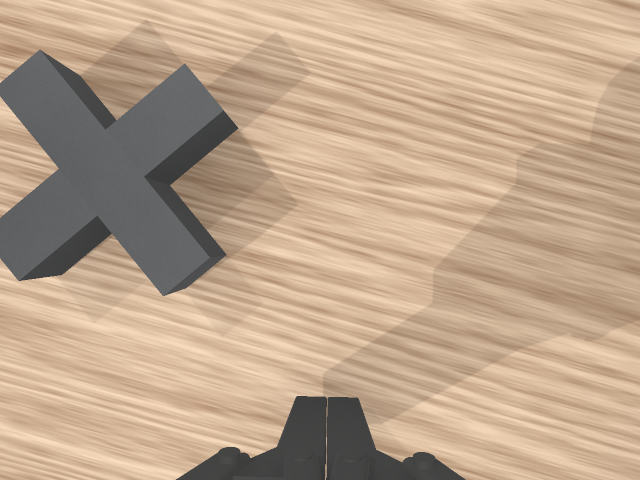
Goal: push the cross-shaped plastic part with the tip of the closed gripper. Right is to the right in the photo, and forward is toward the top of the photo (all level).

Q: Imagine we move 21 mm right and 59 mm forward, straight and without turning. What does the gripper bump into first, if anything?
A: Nothing
